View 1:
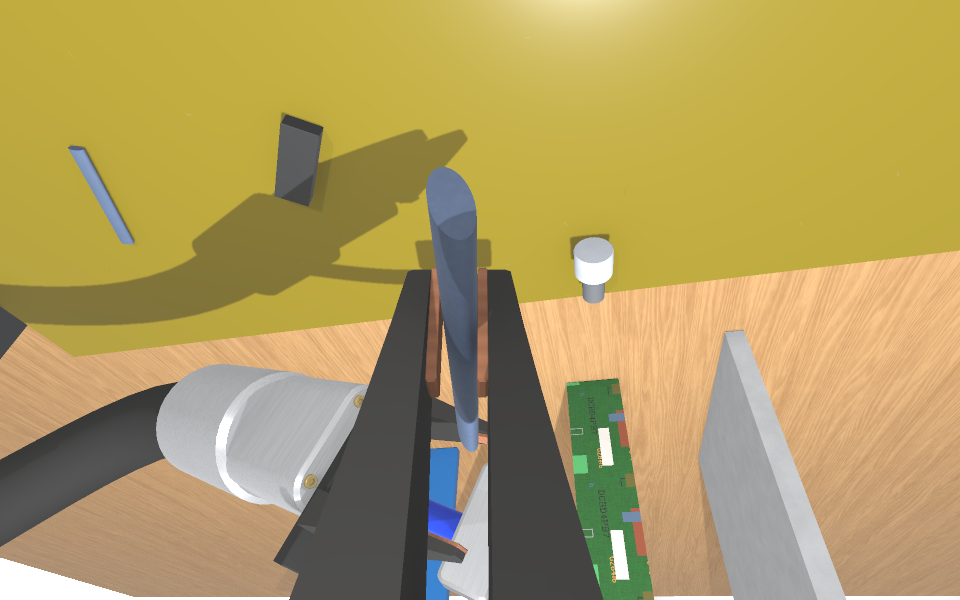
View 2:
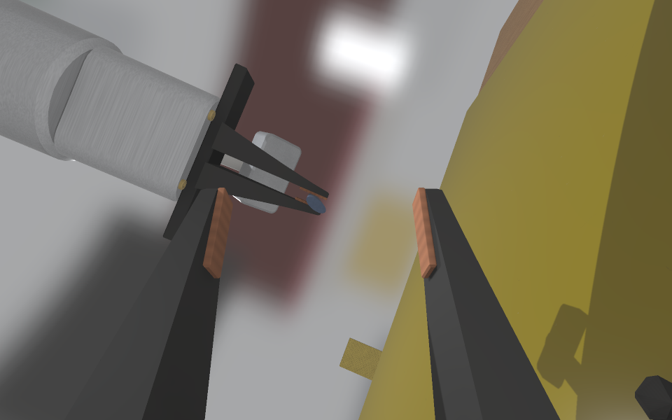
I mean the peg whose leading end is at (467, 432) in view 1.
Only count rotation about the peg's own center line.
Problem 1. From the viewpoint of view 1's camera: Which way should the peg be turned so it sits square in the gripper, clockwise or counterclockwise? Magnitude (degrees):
Clockwise, 15°
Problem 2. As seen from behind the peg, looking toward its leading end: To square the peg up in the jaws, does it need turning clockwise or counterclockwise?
Clockwise
